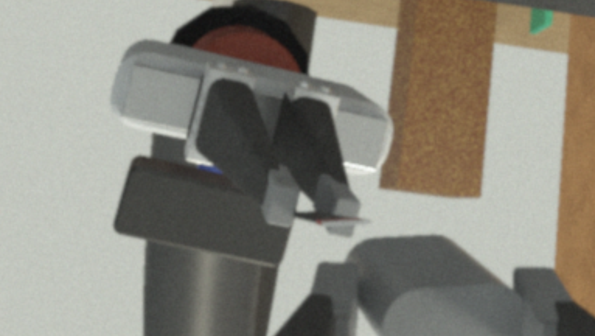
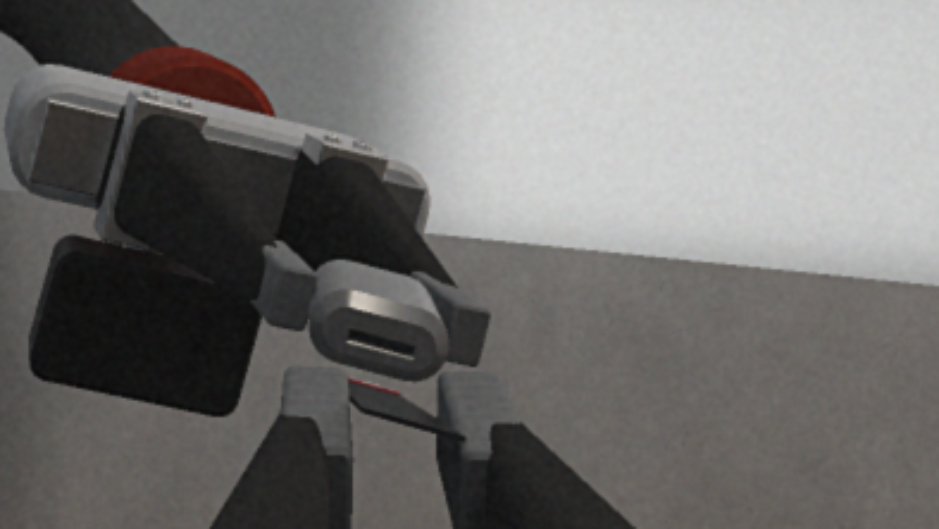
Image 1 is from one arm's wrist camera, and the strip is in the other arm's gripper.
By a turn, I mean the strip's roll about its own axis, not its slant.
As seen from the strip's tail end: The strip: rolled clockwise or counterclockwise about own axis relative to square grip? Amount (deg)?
Clockwise, 14°
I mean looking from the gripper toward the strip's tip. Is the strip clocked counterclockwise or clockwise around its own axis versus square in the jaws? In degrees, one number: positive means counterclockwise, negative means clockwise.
-14
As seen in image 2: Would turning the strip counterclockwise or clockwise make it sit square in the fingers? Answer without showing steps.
Counterclockwise
